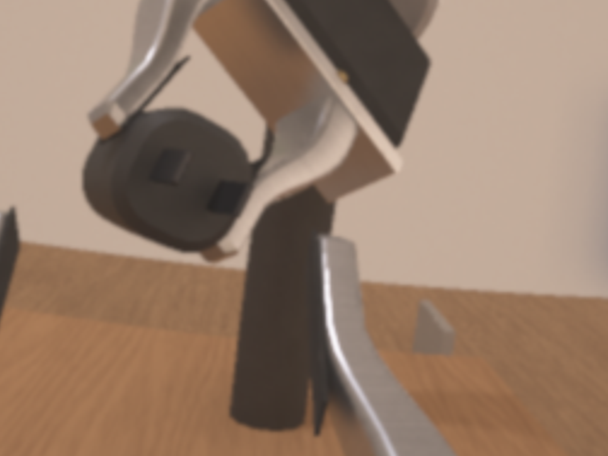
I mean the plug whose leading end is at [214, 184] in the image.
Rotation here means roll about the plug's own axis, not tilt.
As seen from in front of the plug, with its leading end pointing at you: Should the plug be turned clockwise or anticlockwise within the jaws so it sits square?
clockwise
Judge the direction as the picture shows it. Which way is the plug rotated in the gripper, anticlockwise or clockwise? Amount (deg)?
22° anticlockwise
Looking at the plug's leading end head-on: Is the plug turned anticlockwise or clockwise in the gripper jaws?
anticlockwise
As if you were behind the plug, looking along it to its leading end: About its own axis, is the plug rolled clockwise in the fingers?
yes
